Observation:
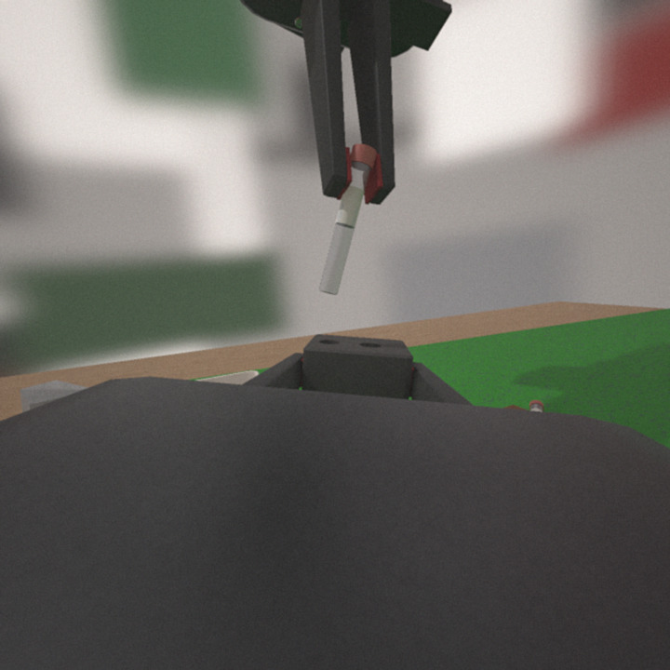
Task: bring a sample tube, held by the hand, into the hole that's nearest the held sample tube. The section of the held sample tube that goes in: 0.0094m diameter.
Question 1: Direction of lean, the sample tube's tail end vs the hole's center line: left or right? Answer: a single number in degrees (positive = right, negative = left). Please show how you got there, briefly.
Leading end at (327, 292)
50 mm back along its center line: (355, 187)
If it were straight, that would be at (333, 183)
The difference has a component of 21.3 px right
At about 2.17 px/mm, that's 21.3 / 2.17 = 9.8 mm
Its tail end leans asin(9.8 / 50) = 11° that way, so its leading end points left
Answer: 11
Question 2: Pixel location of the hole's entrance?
(329, 342)
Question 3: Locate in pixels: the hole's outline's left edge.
(318, 341)
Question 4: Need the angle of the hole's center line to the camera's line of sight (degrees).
78 degrees
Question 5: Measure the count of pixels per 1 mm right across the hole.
1.9
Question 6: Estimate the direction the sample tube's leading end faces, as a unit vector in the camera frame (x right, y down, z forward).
[-0.25, 0.95, 0.18]
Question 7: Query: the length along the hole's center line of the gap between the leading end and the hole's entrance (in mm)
25.9 mm
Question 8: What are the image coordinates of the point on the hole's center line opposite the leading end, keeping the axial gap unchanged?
(332, 292)
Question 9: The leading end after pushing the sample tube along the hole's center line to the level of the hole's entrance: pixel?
(325, 344)
